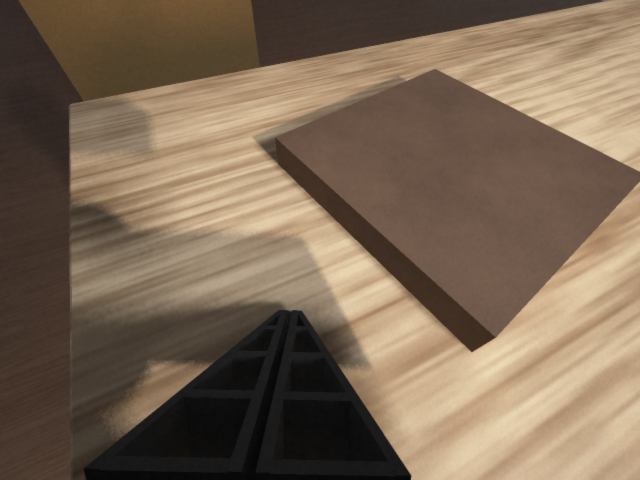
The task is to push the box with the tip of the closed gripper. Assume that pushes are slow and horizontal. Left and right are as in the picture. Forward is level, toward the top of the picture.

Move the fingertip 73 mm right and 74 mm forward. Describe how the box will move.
It slides along with almost no turn.

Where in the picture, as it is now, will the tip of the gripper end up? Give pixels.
(428, 190)

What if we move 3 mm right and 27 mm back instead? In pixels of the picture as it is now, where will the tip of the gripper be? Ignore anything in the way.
(295, 387)

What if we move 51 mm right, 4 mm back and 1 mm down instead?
(413, 326)
